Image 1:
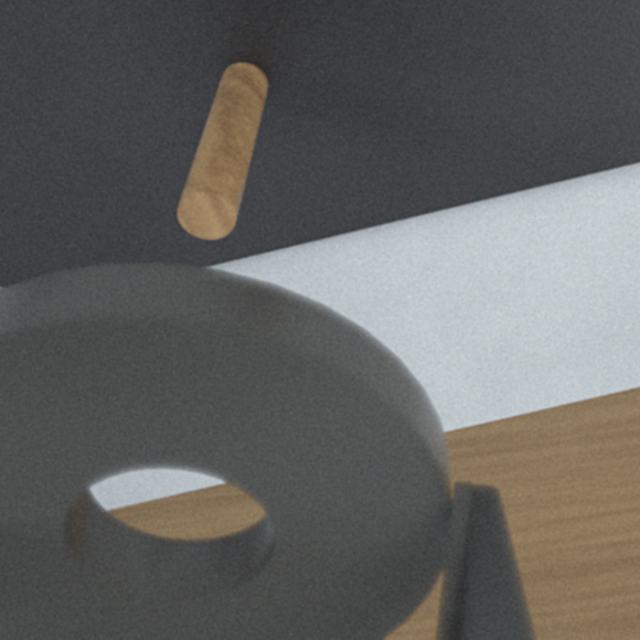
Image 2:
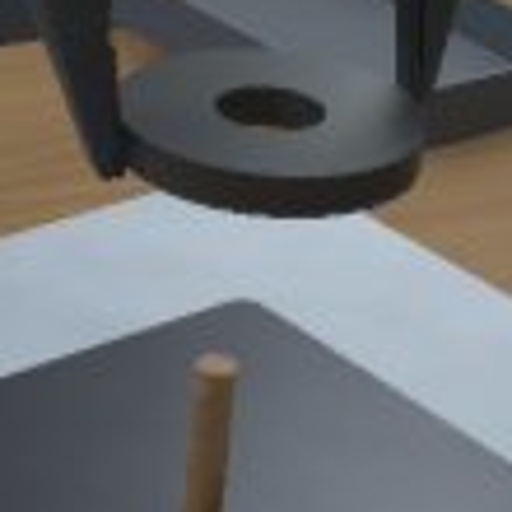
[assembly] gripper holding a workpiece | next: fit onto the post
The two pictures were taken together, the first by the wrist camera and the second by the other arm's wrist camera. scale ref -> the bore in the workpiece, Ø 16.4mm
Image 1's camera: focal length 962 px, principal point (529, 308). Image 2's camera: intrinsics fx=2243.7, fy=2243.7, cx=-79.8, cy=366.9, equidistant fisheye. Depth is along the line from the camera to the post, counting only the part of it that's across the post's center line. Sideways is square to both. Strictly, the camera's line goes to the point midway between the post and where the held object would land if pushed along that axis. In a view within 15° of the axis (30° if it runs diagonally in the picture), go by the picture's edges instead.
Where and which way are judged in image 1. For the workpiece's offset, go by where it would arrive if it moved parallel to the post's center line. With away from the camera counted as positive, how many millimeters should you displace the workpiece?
-2.0 mm
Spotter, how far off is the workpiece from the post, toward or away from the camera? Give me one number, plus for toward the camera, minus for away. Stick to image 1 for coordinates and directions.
-2.0 mm
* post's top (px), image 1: (206, 215)
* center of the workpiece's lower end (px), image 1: (185, 478)
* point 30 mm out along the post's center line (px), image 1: (156, 390)
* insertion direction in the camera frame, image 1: [-0.11, -0.61, 0.79]
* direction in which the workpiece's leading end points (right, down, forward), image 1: [-0.11, -0.61, 0.79]
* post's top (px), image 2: (216, 364)
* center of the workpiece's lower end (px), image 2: (266, 149)
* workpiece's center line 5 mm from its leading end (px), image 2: (269, 118)
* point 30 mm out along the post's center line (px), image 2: (232, 191)
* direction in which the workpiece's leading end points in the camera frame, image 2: [-0.02, 0.86, 0.51]
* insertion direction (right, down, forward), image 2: [-0.02, 0.86, 0.51]
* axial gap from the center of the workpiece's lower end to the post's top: 0.0379 m
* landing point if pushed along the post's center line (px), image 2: (244, 371)
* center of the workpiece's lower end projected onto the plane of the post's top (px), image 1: (240, 239)
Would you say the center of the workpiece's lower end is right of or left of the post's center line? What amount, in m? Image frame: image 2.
right, 0.0045 m
